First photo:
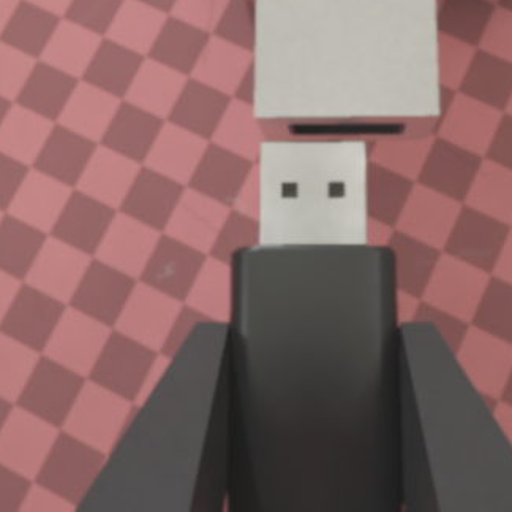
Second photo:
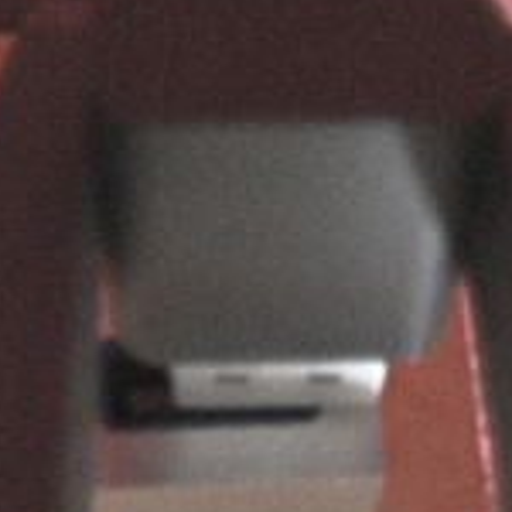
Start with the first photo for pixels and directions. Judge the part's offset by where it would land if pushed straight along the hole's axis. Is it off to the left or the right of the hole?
left
